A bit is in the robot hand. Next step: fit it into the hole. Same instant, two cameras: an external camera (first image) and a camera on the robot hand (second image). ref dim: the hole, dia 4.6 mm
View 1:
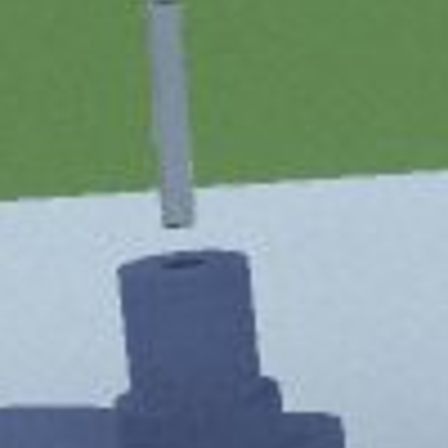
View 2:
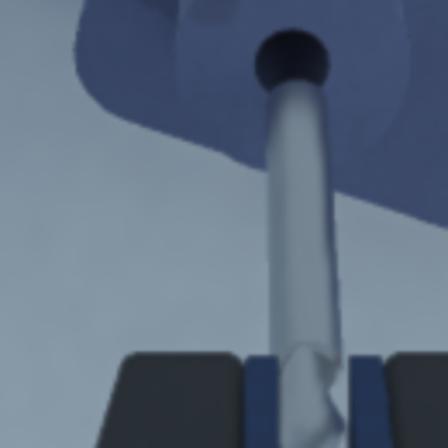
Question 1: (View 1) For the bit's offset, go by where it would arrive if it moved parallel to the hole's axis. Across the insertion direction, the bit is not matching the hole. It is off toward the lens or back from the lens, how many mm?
Back from the lens, 1.1 mm.

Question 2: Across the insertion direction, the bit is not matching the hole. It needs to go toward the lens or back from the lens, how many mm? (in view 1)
Toward the lens, 1.1 mm.

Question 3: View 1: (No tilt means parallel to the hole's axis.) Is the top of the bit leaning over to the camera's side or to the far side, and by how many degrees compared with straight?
To the far side, 13 degrees.

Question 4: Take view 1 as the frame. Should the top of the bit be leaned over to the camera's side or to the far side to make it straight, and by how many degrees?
To the camera's side, 13 degrees.

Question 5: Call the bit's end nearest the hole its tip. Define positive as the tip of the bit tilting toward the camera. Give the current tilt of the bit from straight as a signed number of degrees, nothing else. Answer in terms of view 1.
13

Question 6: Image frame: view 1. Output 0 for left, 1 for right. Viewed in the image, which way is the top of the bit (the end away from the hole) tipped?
1
